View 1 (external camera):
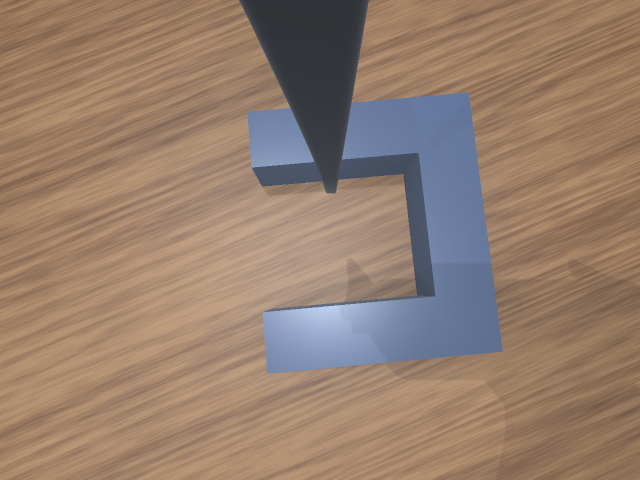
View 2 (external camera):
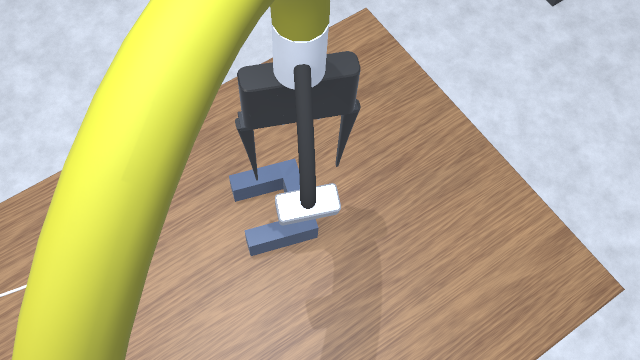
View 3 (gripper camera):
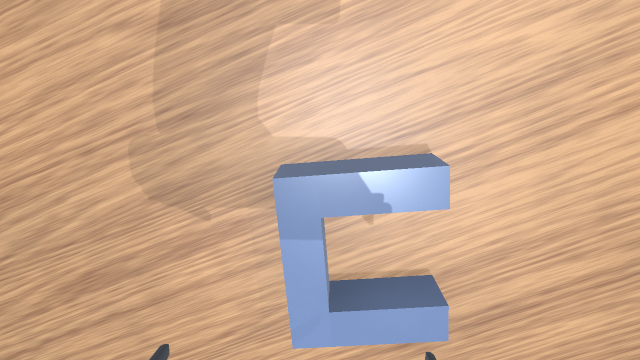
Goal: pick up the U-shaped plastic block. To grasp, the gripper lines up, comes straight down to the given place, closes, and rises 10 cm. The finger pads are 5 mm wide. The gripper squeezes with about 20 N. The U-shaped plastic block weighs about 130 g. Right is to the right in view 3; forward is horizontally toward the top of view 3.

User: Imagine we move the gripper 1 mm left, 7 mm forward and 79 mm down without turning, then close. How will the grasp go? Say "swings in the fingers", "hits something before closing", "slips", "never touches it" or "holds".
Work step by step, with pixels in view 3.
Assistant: Open fingertips: (228, 237) and (387, 240)
Their height above the table: 12 mm
Way in: clear.
The fingers overlap it by 19 mm from their tips.
Width at the pads: 21 mm
Once gripped, the pads press on it about 5° from head-on.
Weight: about 130 g
Center of mass: (348, 251), 24 mm horizontally from the middle of where it's gripped
The pads can hold that.
Answer: holds

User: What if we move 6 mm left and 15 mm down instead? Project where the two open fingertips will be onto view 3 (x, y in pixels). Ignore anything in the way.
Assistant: (170, 320) and (398, 327)

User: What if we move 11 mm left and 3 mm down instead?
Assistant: (143, 341) and (392, 349)

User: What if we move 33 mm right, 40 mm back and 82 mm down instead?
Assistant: (292, 309) and (442, 313)

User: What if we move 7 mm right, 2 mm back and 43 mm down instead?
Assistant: (225, 286) and (417, 291)

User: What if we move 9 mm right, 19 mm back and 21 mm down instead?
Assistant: (217, 352) and (429, 359)

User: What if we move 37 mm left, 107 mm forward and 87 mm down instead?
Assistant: (148, 46) and (322, 48)

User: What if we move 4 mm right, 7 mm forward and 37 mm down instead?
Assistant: (212, 275) and (413, 280)
